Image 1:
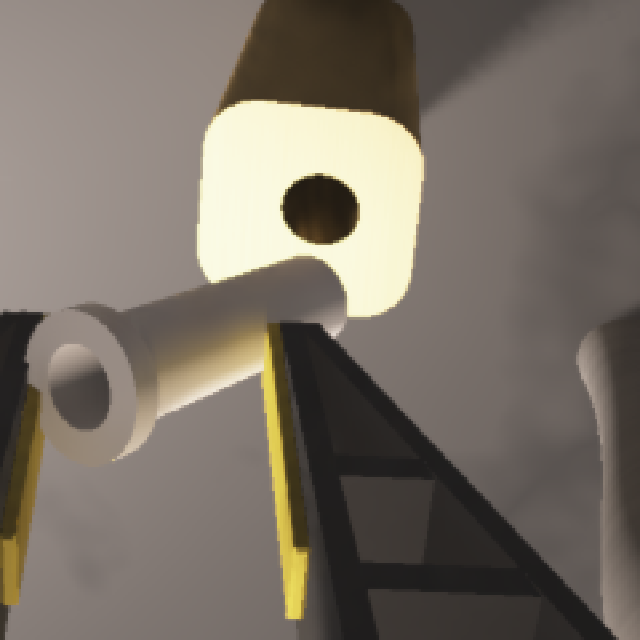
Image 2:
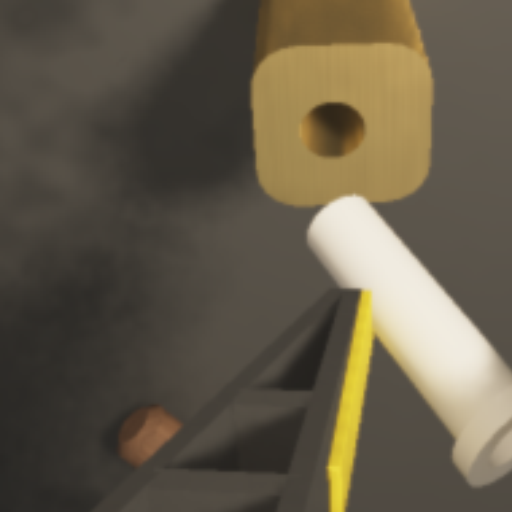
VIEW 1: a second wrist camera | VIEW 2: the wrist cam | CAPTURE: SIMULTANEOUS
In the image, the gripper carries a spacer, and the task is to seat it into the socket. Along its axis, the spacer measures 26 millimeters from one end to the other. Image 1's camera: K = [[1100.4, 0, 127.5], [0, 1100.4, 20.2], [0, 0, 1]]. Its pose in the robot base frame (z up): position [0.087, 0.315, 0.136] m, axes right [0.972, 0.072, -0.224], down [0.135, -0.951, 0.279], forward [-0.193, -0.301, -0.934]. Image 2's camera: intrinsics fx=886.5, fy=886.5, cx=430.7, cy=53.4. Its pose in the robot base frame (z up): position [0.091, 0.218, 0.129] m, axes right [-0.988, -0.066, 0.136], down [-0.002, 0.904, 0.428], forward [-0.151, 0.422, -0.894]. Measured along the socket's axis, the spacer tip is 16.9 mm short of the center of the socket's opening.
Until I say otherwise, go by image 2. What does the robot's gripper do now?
Swing the spacer's back end 28° left and 14° to the near side, pivoting on its tip. Move the spacer 0.6 mm to the near side. Then guide it straight in.
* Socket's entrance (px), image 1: (320, 210)
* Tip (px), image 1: (309, 298)
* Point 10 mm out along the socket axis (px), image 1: (313, 262)
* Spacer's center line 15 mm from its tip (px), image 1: (193, 342)
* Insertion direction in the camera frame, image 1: [0.22, -0.28, 0.93]
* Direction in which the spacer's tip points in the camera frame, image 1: [0.65, -0.01, 0.76]
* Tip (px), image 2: (338, 224)
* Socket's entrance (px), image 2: (332, 130)
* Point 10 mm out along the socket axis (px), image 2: (336, 179)
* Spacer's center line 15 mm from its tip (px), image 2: (429, 336)
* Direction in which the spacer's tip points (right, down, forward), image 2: [-0.59, -0.52, 0.62]
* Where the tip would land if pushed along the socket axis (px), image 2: (331, 134)
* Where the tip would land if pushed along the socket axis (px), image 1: (322, 204)
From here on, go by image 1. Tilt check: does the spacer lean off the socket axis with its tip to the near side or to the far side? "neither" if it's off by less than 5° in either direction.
Far side
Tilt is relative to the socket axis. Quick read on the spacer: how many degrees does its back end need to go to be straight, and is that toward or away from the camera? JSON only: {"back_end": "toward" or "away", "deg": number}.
{"back_end": "away", "deg": 11}
